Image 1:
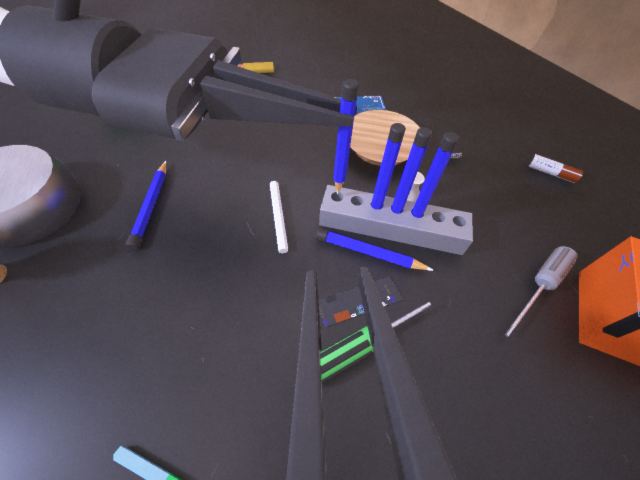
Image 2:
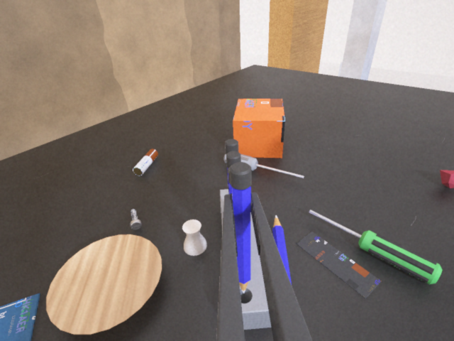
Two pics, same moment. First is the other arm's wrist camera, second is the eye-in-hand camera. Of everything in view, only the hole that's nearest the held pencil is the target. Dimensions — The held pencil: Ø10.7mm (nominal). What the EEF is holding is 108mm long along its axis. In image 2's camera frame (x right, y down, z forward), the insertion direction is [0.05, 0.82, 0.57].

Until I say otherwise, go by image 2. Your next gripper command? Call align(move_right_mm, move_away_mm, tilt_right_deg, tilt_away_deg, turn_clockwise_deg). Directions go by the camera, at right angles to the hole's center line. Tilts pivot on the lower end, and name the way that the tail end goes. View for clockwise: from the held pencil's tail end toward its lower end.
align(0.3, -0.1, 0, 0, 0)
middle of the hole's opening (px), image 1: (337, 196)
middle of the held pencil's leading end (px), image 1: (337, 193)
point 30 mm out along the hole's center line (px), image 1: (340, 173)
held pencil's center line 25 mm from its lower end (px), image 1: (340, 174)
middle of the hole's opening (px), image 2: (244, 295)
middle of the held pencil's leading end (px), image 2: (243, 292)
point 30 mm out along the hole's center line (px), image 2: (243, 270)
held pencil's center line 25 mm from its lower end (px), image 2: (243, 271)
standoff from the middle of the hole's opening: 4.0 mm
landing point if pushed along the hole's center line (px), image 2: (243, 295)
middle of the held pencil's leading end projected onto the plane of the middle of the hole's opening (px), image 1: (337, 196)
